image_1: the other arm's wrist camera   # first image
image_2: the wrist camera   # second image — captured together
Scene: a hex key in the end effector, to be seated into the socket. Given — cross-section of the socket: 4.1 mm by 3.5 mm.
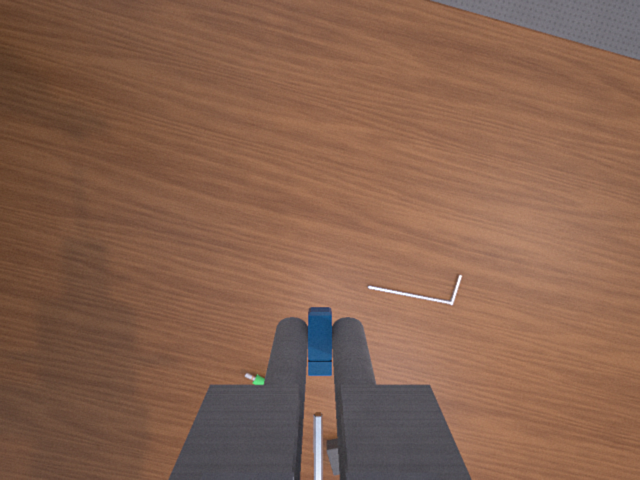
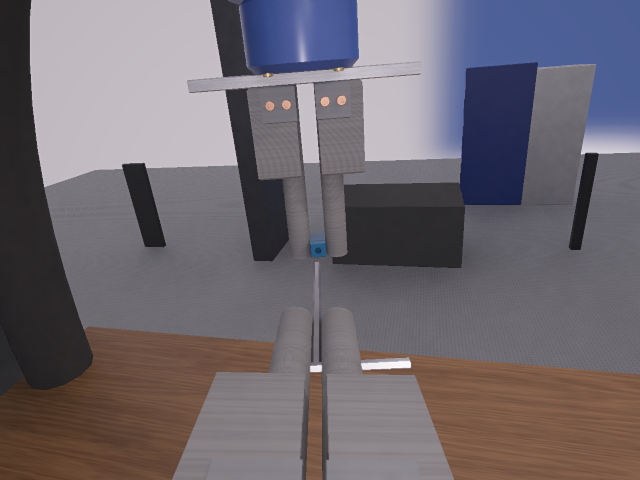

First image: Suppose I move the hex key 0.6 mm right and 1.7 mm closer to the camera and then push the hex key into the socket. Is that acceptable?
No. Swing the hex key's tail end 3° closer to the camera, pivoting on its tip. Then make that move, and slide it straight in.
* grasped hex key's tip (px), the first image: (318, 414)
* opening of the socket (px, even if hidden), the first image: (320, 371)
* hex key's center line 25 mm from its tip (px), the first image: (318, 470)
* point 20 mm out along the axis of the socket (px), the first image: (320, 420)
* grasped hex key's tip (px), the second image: (317, 264)
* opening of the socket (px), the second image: (318, 250)
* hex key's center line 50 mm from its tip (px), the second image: (316, 313)
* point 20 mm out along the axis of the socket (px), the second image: (317, 262)
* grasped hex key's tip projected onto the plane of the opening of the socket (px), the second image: (317, 253)
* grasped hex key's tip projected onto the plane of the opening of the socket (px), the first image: (318, 369)
